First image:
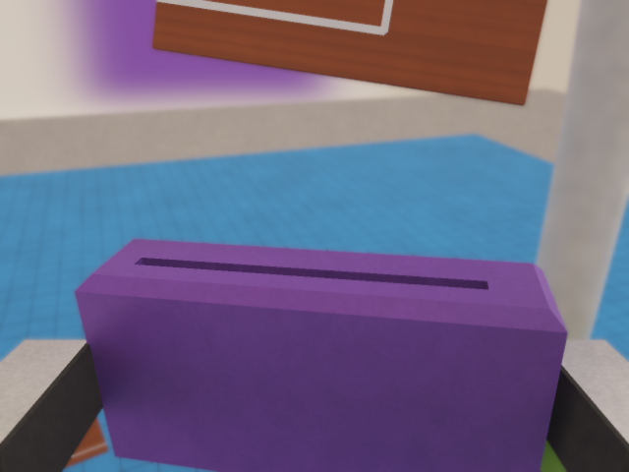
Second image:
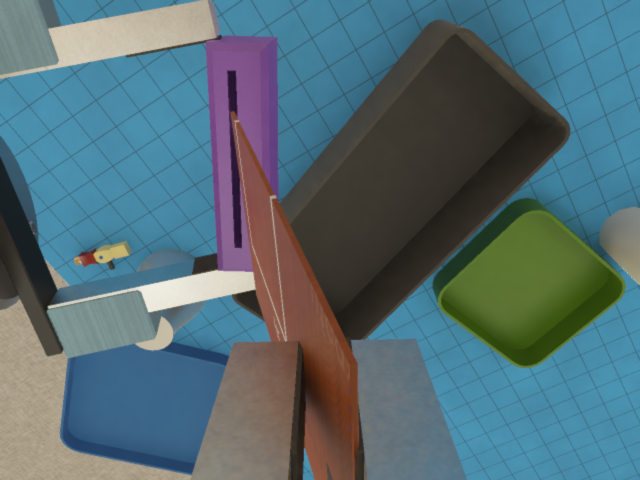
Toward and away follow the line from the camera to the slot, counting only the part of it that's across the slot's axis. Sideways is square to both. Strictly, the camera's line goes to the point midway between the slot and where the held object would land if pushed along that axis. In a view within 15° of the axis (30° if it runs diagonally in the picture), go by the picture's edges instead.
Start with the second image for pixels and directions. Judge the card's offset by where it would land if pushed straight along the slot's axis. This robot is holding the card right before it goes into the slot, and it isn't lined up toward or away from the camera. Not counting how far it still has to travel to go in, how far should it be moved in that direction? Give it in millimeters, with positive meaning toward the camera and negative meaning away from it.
+1.2 mm

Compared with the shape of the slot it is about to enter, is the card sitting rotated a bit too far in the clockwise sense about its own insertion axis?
No

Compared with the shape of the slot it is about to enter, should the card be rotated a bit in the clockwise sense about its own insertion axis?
Yes

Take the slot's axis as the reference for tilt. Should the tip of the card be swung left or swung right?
It should be swung right.

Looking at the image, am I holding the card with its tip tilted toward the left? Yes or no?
Yes

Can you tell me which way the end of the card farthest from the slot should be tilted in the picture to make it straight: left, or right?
Left

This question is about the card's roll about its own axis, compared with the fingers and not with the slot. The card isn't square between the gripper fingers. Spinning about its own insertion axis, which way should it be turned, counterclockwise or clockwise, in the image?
clockwise

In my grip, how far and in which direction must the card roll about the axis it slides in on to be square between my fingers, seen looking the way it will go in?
2° clockwise

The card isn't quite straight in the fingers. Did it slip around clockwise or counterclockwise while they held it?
It slipped around counterclockwise, 2 degrees.

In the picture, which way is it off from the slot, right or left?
right

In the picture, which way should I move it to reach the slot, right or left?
left
